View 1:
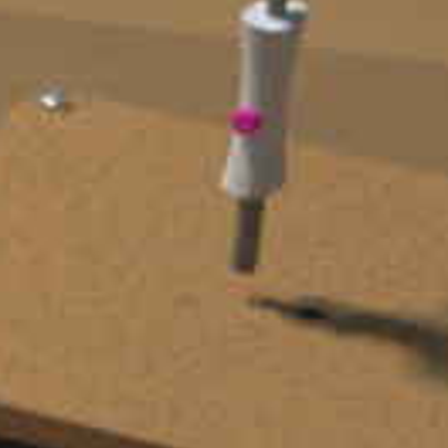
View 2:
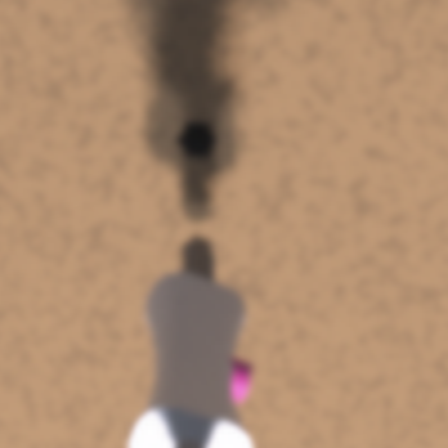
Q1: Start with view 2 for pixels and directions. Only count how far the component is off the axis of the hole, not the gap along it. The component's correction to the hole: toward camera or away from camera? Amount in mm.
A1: Toward camera, 9.8 mm.

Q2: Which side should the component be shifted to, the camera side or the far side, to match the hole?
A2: The camera side, 9.8 mm.

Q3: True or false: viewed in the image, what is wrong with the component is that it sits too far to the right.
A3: True

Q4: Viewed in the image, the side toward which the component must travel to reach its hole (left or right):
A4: Left

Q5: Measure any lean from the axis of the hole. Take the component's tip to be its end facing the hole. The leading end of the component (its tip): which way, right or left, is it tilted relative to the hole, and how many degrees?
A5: Left, 3.2°

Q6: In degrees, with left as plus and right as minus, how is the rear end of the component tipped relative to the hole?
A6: -3.2°
